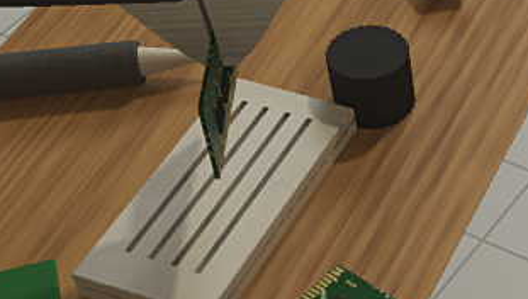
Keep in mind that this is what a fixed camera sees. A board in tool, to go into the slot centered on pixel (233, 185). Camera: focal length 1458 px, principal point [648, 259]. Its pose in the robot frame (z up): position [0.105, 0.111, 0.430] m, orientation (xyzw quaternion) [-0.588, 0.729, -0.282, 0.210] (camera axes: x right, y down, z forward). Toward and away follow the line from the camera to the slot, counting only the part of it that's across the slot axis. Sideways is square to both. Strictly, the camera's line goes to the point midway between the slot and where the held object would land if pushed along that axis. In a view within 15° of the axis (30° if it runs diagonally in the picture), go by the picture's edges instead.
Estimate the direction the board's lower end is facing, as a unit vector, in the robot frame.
[0.02, 0.02, -1.00]
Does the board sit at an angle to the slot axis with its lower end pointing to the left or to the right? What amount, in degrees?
1.1° left
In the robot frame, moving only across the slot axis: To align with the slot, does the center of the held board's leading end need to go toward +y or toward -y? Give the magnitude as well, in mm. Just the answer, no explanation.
6 mm +y
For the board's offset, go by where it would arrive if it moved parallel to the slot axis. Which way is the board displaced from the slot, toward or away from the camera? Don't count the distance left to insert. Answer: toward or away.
away
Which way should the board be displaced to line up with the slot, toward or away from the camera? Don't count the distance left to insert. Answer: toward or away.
toward
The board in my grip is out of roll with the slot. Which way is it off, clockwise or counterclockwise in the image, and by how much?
Counterclockwise, by 23.0°.
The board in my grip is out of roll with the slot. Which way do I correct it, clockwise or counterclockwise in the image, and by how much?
Clockwise, by 23.0°.
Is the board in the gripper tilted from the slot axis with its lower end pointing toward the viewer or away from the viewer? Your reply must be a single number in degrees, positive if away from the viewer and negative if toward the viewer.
1.2
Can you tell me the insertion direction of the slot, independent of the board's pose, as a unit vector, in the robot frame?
[0.00, 0.00, -1.00]
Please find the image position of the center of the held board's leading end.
[232, 94]
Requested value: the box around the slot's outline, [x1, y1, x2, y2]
[171, 113, 290, 264]
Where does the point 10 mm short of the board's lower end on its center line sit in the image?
[227, 73]
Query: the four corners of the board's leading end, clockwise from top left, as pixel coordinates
[242, 21], [246, 21], [221, 175], [216, 175]
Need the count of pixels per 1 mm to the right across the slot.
2.9
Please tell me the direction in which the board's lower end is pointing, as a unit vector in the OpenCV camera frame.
[-0.05, 0.65, 0.76]
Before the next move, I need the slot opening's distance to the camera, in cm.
54.0 cm
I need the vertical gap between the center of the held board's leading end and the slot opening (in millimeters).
34
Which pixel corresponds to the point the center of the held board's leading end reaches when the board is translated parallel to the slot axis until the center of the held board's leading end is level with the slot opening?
[250, 165]
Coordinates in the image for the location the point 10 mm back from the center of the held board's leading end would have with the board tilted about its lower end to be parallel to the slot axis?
[226, 72]
